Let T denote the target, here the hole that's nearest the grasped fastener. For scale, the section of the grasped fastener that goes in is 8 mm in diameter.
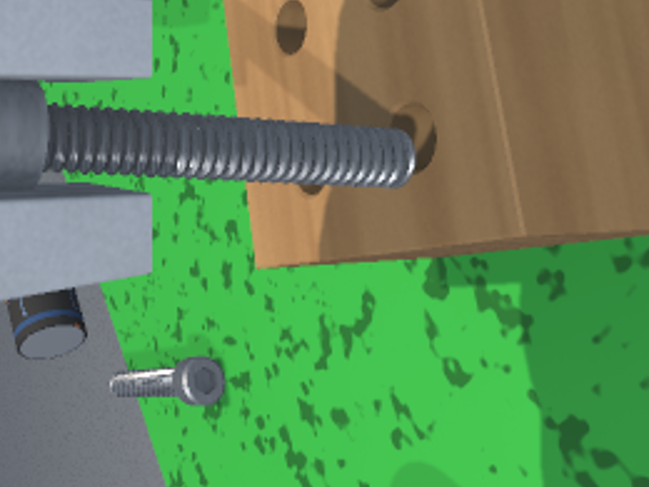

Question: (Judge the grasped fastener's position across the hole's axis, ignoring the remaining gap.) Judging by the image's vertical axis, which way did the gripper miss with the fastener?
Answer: Down
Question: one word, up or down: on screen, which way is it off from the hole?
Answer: down
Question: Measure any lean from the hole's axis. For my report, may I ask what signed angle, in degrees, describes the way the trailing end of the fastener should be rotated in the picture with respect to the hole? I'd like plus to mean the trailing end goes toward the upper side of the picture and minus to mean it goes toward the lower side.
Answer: -4°
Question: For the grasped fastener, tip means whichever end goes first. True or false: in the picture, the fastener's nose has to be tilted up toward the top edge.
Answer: True
